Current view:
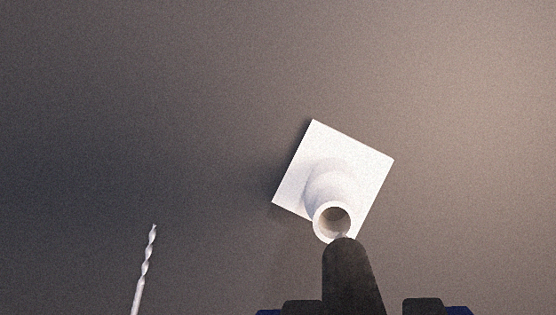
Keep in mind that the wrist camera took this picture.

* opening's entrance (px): (334, 222)
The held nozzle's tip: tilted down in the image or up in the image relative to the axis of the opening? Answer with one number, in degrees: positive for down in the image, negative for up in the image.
2
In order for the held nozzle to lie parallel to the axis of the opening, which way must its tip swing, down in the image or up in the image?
up
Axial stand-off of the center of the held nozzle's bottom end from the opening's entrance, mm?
Unclear from nearly end-on: probably 1 to 17 mm. A side view would help.
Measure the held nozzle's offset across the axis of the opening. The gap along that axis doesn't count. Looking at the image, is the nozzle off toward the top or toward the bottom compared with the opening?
It's off toward the bottom of the image.
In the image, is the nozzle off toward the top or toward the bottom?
Bottom
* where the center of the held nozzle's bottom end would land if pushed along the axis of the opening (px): (340, 225)
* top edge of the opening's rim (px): (334, 206)
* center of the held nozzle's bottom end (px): (340, 235)
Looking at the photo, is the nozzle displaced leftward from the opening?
No
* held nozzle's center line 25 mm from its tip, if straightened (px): (343, 264)
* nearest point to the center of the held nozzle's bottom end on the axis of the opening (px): (334, 233)
